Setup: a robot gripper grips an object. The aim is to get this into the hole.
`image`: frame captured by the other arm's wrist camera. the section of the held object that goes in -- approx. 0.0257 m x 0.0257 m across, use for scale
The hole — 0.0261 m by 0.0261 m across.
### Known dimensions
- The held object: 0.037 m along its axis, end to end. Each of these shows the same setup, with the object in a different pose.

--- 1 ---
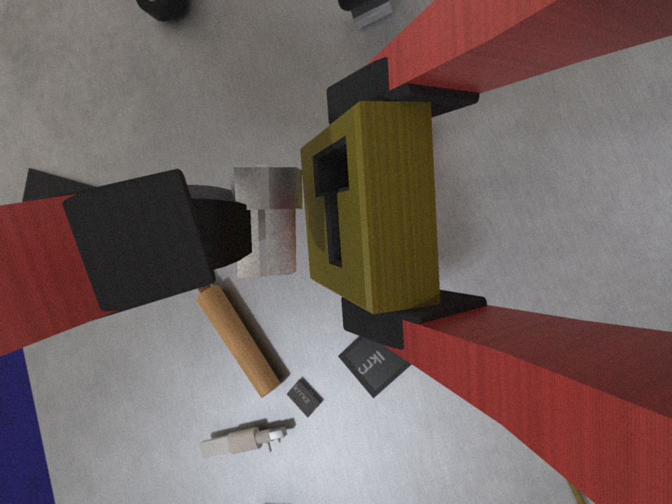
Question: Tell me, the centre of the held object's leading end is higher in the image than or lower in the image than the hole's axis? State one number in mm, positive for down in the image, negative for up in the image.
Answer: 2.2
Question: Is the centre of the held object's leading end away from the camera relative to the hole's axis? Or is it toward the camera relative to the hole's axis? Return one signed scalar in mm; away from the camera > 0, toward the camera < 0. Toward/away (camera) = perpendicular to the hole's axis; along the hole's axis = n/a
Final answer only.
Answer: 5.5
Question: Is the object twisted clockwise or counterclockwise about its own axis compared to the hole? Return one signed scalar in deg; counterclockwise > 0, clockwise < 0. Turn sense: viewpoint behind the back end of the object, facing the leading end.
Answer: -9

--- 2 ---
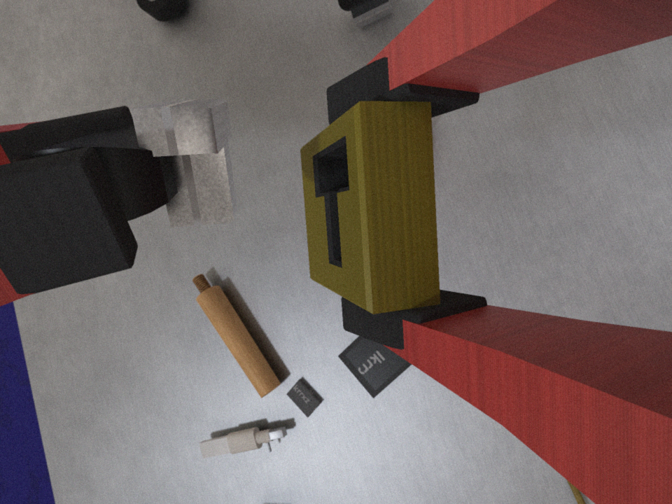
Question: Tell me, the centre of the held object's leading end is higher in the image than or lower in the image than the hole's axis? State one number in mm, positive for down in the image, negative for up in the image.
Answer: -11.4
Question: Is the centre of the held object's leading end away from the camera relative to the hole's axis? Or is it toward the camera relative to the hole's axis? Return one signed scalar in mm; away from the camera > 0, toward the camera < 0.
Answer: 2.4
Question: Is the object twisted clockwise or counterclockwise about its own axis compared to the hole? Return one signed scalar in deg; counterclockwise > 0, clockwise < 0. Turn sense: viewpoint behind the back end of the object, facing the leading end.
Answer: -18

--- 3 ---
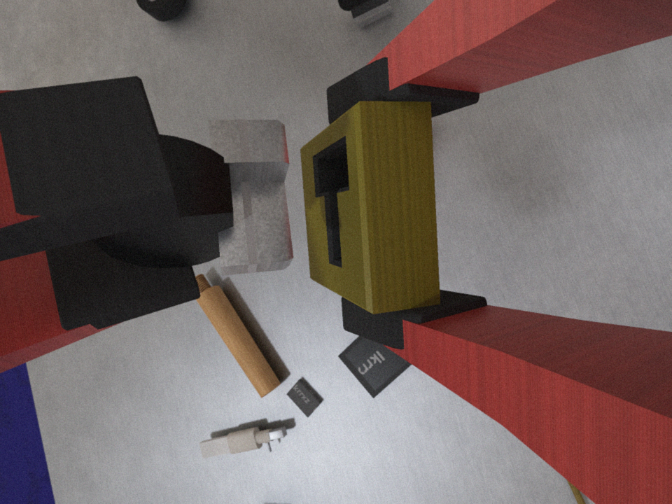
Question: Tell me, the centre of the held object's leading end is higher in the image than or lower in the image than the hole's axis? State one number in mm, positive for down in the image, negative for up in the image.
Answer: -0.8
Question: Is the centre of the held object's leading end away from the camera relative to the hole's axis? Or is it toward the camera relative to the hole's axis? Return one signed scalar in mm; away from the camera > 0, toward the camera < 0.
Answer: -6.7
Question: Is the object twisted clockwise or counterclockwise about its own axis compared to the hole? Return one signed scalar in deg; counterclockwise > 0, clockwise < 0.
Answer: 19

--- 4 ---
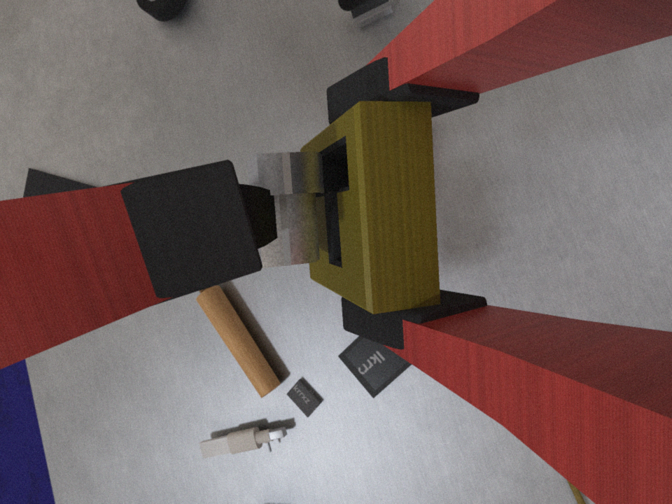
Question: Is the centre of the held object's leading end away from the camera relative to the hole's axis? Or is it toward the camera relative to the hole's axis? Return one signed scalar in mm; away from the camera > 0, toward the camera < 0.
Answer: 5.6
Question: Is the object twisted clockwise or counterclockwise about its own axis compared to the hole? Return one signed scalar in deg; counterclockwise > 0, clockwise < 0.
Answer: -4

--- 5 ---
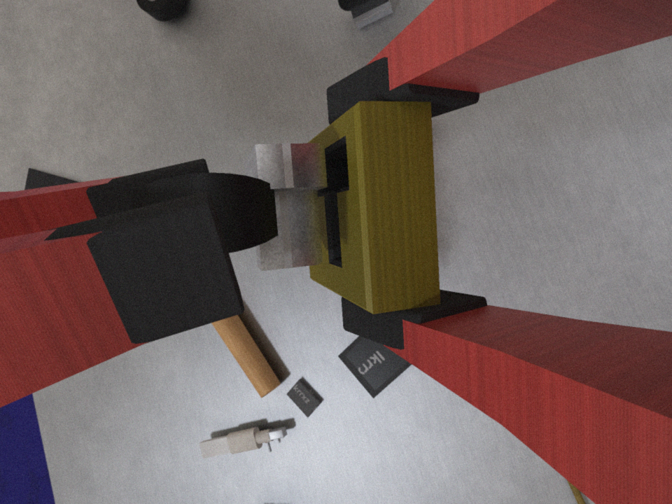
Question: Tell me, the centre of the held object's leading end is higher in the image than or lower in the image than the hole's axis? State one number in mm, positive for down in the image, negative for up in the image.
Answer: 0.0
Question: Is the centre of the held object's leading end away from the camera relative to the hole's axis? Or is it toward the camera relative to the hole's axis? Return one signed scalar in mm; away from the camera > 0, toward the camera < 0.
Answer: 0.0
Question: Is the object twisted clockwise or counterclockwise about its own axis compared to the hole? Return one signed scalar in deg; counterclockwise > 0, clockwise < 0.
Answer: 0

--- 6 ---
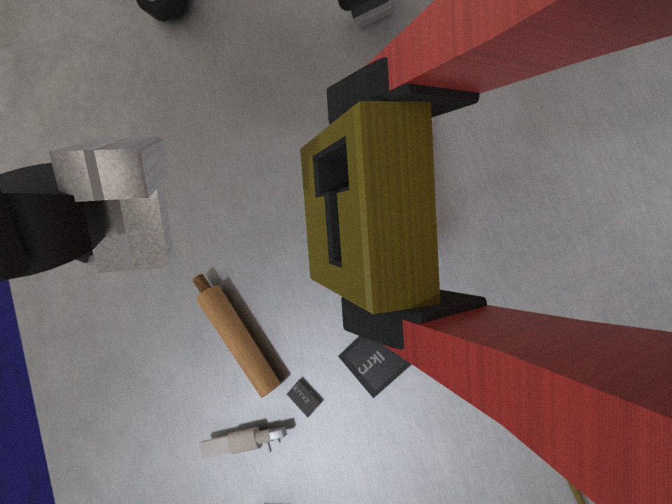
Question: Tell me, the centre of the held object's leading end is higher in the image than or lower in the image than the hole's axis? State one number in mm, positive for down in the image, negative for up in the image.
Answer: -3.1
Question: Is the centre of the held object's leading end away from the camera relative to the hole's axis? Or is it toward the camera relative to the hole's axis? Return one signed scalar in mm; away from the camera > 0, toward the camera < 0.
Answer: 0.5
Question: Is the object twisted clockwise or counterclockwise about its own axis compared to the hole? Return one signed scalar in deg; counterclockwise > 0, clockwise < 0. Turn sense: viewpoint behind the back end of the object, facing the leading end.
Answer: -15

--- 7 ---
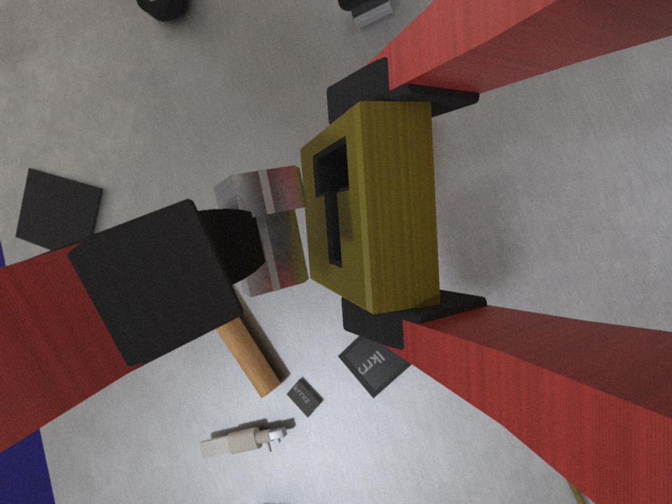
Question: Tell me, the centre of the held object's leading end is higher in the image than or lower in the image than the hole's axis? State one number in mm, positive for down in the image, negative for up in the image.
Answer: 3.9
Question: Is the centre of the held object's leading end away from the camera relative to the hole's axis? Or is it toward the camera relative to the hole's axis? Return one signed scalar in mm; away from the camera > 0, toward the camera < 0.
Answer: 1.4
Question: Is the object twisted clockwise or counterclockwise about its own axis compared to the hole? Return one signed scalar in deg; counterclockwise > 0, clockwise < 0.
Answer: 0

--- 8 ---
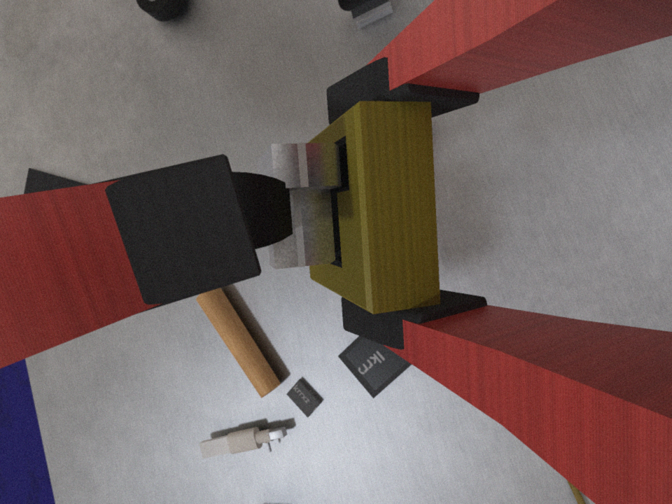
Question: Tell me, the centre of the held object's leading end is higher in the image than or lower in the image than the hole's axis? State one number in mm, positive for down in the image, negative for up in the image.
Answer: 0.0
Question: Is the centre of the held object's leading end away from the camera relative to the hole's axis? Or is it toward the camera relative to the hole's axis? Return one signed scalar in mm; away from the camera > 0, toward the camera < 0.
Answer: 0.0
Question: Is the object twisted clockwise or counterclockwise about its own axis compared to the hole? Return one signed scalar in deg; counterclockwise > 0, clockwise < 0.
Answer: 0
